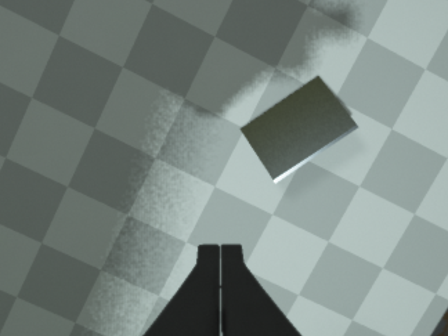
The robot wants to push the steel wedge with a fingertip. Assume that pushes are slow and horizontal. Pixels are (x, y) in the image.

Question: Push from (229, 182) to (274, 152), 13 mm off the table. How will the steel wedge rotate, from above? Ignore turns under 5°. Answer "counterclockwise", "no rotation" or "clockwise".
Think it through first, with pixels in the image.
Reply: In the image, it goes mostly right.
The center of mass is at (300, 133).
The push's line passes through the center of mass.
Pushing right, through the center of mass, slides it with almost no turn.
Answer: no rotation
